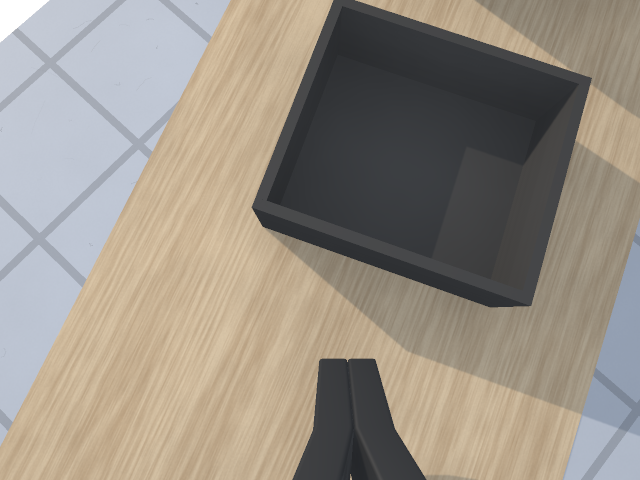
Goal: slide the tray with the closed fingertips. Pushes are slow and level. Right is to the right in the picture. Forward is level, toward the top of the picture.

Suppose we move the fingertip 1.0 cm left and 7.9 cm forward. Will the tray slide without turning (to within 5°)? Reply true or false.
false
